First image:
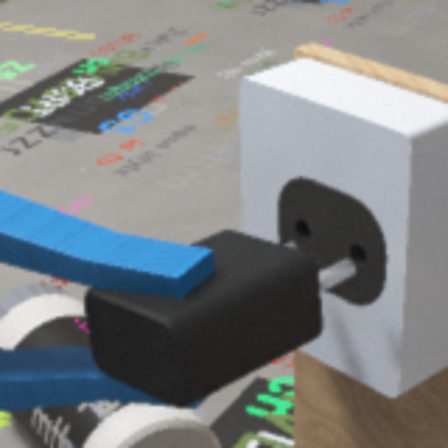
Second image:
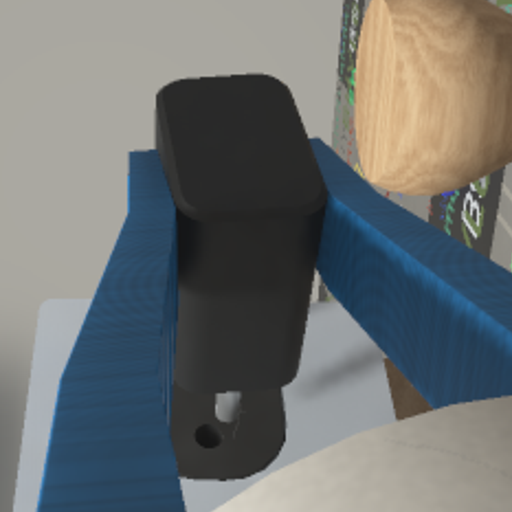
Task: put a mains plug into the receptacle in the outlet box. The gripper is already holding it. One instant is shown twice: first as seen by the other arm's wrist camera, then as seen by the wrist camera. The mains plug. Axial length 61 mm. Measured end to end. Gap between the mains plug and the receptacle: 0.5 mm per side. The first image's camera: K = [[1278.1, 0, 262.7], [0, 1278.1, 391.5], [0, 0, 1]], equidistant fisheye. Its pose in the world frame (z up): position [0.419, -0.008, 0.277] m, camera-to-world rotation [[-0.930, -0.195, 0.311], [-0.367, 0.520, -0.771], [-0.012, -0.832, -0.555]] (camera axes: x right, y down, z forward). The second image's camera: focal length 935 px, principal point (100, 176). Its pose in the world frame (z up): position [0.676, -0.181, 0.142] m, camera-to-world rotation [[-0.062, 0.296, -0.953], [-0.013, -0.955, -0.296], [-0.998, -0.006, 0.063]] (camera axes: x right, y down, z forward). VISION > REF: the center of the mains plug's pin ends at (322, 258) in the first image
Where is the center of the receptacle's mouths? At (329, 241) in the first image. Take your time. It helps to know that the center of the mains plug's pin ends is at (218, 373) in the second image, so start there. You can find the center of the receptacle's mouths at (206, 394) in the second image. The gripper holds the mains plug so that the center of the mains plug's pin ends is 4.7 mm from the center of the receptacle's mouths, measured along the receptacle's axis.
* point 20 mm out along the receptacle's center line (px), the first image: (272, 268)
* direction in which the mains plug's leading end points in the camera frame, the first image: [0.72, -0.39, 0.57]
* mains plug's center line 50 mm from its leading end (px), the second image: (232, 187)
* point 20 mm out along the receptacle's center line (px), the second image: (210, 331)
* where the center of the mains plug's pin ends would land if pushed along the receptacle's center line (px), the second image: (217, 387)
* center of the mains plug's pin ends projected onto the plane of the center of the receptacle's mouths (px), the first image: (335, 252)

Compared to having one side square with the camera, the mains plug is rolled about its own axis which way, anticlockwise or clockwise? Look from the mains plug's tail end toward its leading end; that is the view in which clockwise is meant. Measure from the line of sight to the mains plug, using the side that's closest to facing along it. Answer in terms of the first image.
clockwise

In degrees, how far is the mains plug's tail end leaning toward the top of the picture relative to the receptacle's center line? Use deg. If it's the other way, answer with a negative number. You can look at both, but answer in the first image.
0

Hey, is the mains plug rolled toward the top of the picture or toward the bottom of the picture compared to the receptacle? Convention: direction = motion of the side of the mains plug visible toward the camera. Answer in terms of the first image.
up

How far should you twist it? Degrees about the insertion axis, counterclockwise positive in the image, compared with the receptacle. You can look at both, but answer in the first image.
-7

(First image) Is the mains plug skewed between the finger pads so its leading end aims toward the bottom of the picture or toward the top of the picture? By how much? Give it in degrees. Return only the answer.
0 degrees

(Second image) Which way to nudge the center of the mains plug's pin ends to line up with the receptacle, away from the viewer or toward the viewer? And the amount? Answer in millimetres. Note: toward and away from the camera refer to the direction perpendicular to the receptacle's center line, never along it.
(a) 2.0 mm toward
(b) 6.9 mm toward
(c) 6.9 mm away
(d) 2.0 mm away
a

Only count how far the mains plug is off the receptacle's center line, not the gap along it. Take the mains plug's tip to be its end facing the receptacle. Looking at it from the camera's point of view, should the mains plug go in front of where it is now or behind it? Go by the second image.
front
